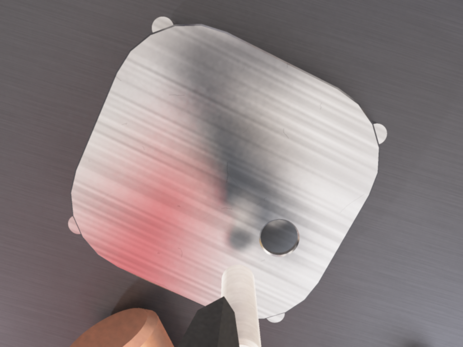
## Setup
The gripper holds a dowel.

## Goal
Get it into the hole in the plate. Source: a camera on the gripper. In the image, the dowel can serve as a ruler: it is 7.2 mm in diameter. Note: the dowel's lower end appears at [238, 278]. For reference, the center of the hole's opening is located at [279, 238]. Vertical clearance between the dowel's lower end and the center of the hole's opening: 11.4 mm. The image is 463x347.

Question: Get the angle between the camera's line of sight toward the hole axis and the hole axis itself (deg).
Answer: 22°
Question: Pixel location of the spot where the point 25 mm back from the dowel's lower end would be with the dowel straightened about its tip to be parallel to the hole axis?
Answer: [236, 341]
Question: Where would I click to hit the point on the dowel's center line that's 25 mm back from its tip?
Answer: [239, 341]
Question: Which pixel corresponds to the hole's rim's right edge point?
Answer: [298, 236]
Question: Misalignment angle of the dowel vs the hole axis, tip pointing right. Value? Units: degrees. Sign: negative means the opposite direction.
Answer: -1
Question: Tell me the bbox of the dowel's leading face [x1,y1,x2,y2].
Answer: [225, 266, 250, 290]
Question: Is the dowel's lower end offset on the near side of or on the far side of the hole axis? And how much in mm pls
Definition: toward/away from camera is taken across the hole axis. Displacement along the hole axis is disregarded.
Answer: far side, 4.4 mm
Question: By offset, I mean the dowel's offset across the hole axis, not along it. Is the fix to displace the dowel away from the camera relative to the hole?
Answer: No
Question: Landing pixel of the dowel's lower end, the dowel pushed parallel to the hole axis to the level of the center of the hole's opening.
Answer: [238, 257]
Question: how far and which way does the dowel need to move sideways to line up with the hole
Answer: 10.3 mm right
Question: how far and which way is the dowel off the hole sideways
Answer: 10.3 mm left
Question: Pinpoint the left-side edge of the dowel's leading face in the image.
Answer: [225, 279]
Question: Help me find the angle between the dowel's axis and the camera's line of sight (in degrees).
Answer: 26°
